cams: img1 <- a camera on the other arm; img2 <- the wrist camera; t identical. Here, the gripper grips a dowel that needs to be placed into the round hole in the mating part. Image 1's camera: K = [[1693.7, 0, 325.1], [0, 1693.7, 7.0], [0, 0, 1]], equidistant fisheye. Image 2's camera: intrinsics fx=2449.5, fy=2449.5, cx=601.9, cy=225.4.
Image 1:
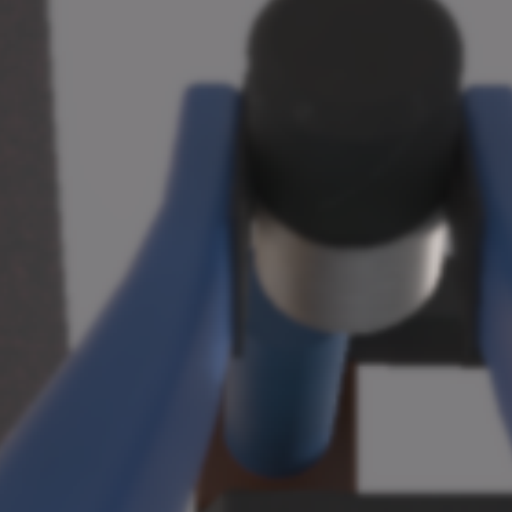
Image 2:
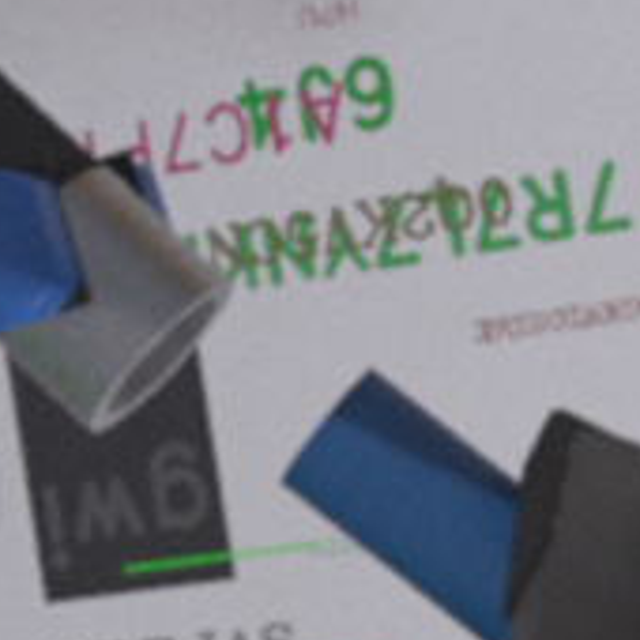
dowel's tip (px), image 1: (290, 291)
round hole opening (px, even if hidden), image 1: (347, 252)
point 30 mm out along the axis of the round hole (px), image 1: (340, 436)
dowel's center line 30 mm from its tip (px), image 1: (276, 436)
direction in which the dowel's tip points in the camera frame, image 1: [0.06, -0.58, -0.81]
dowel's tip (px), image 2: (326, 424)
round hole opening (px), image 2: (162, 356)
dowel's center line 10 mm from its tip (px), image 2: (449, 522)
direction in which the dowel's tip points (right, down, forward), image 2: [-0.79, -0.61, 0.05]
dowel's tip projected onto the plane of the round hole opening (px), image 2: (210, 318)
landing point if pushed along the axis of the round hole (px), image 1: (289, 219)

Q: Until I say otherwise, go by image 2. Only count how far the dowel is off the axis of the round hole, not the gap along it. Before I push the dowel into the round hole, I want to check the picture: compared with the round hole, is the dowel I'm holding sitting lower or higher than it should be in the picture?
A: higher

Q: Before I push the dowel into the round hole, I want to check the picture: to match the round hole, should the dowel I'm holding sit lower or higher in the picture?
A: lower

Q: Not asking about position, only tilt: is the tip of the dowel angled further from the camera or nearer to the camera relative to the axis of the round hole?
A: nearer

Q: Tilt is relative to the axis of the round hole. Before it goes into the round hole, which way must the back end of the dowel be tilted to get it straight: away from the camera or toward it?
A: The back end must be tilted 1.6° toward the camera.

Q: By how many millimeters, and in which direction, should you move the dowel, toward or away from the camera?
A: 3 mm toward the camera

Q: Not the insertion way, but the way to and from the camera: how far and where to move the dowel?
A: 3 mm closer to the camera

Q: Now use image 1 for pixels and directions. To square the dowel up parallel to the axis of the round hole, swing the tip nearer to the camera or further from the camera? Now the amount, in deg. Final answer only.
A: further, 3.7°
